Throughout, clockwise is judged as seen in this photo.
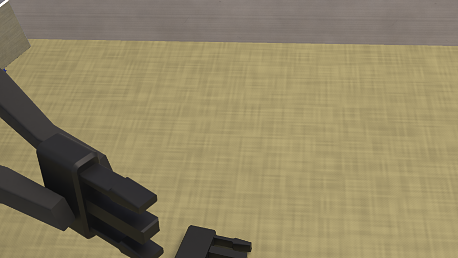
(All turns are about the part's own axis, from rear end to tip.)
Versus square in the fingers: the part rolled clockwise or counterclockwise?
Clockwise

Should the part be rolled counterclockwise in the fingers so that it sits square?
Yes
